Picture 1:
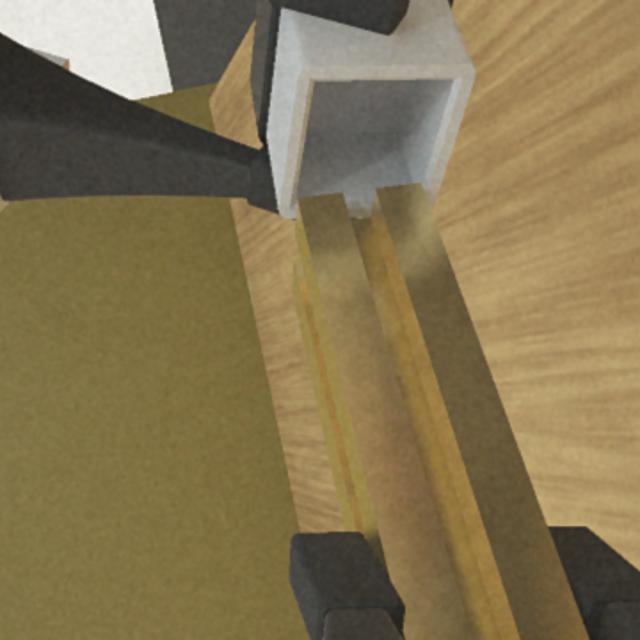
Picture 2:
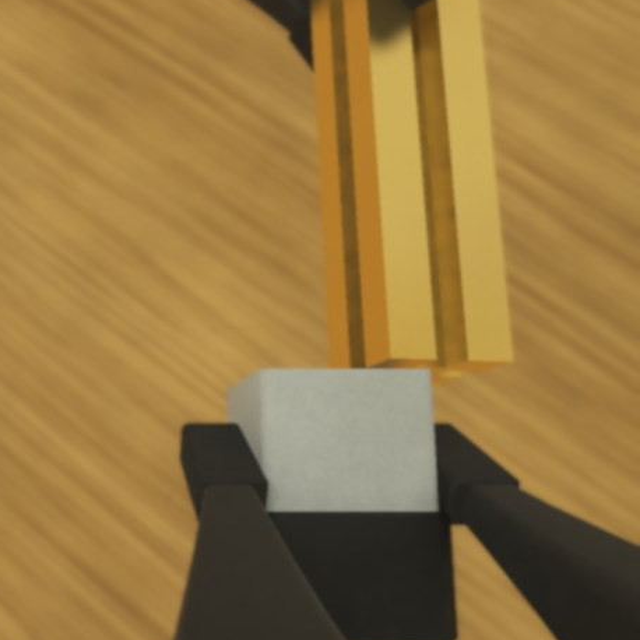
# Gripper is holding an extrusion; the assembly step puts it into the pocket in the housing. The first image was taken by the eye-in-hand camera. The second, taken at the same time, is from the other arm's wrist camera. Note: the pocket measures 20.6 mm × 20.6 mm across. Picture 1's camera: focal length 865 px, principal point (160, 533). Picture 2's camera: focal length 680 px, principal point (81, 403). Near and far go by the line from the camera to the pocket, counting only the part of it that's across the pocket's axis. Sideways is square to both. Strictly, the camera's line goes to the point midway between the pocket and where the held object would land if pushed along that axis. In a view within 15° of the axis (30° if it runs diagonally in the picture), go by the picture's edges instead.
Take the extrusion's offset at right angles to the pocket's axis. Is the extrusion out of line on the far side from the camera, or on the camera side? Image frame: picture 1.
On the far side from the camera, 15.2 mm.
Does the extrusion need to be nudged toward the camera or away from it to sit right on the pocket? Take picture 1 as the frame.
Toward it
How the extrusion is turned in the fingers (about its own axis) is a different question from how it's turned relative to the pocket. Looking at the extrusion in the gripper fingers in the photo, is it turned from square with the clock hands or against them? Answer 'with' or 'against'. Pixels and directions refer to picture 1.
against
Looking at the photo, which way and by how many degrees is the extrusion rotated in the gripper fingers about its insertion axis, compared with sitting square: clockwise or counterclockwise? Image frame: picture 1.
counterclockwise, 5°
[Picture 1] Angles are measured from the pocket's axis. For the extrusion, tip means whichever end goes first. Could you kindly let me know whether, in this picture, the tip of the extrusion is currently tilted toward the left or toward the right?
The tip is tilted toward the left.
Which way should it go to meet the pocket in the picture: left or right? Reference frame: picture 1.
Right
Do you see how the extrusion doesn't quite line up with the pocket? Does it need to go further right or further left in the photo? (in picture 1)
It needs to go further right.
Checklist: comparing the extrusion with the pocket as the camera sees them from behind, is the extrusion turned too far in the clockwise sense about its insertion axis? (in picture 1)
No
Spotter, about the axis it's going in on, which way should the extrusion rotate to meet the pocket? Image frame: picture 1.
Clockwise
